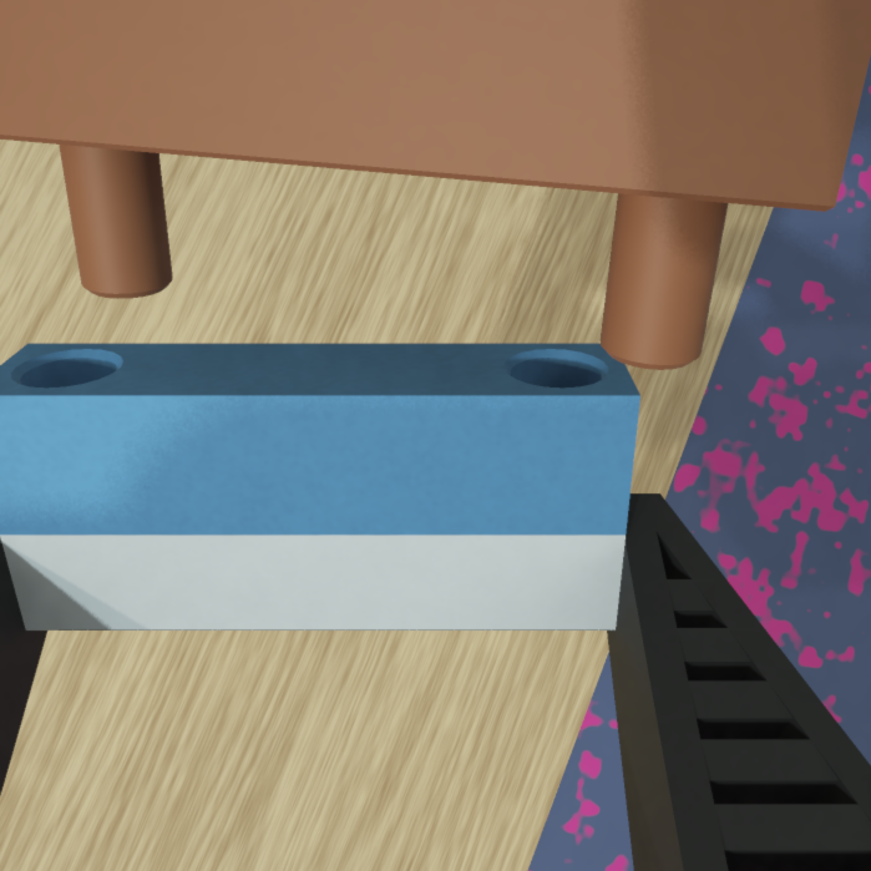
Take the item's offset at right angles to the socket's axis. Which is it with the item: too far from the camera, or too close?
Too close to the camera, 7 mm.
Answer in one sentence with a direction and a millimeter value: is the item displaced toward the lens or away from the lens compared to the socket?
It is displaced 7 mm toward the lens.
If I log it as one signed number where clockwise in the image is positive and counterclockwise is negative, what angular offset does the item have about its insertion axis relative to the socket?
15.4°
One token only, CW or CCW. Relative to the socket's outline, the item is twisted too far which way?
CW
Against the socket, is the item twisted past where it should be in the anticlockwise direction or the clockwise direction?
clockwise
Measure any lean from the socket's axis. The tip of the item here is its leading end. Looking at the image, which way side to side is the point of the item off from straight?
Left
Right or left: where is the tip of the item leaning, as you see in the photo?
left
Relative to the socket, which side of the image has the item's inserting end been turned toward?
Left
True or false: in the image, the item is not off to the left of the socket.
True
